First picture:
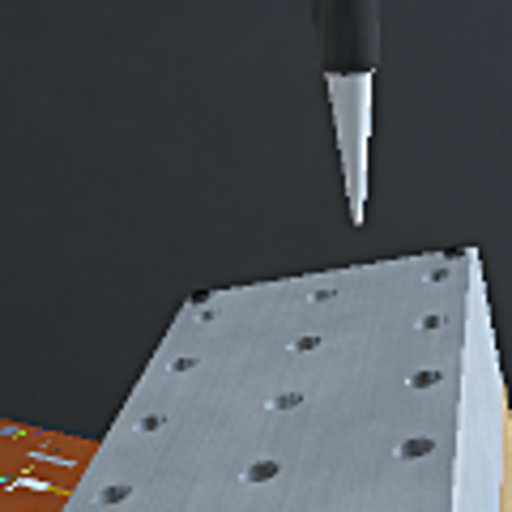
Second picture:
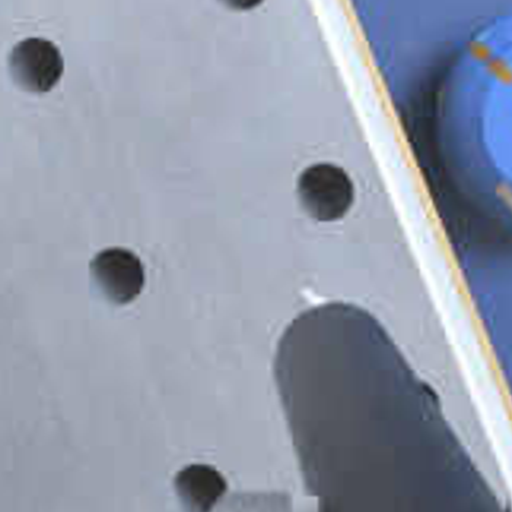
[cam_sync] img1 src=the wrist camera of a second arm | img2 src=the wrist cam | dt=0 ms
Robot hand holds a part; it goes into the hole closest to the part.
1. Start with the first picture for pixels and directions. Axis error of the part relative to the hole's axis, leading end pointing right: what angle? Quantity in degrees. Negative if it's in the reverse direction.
-10
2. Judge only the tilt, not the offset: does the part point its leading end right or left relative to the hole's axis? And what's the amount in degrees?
10 degrees left
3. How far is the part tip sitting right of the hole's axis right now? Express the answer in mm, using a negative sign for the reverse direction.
-0.6
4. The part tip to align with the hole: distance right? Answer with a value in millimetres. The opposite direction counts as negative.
0.6
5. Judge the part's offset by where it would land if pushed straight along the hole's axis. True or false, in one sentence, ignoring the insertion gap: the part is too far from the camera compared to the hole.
False, it is not too far from the camera.
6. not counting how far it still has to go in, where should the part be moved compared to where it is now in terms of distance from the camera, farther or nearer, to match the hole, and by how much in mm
farther, 1.3 mm
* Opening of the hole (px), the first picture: (415, 448)
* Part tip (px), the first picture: (357, 221)
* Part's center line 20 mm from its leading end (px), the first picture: (350, 99)
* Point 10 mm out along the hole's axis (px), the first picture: (403, 401)
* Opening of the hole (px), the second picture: (324, 192)
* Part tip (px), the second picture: (302, 296)
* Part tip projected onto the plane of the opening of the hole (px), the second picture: (326, 203)
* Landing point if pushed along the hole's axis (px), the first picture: (412, 451)
